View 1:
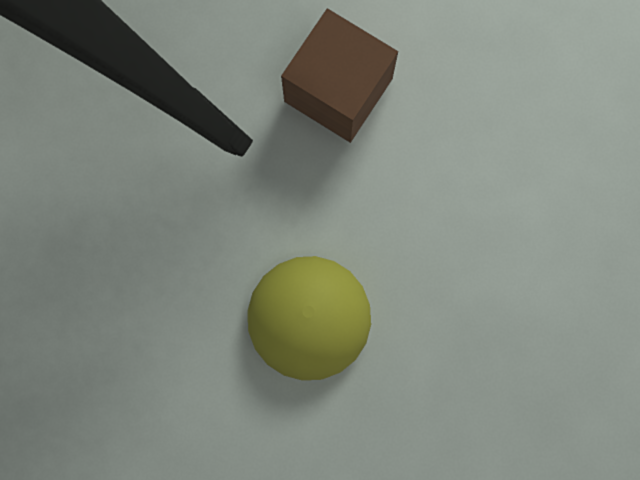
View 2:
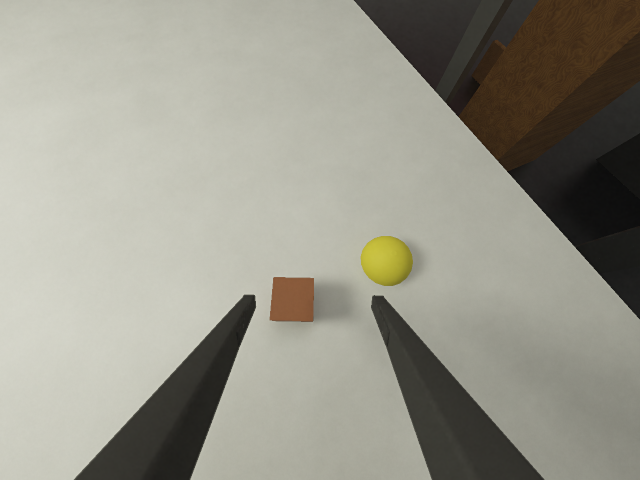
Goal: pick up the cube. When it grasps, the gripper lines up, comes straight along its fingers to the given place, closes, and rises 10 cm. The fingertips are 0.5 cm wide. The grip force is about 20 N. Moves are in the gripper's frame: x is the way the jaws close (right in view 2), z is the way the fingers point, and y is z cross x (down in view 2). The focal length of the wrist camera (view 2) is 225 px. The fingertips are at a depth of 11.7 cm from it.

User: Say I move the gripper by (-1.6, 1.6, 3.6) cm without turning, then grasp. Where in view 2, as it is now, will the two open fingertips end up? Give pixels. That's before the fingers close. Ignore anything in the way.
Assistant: (247, 290) and (334, 290)

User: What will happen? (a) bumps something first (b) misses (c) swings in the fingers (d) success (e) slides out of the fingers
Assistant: d

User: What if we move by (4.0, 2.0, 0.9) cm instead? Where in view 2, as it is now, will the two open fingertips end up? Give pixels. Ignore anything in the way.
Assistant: (330, 321) and (431, 321)

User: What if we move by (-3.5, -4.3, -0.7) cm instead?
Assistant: (161, 223) and (303, 225)
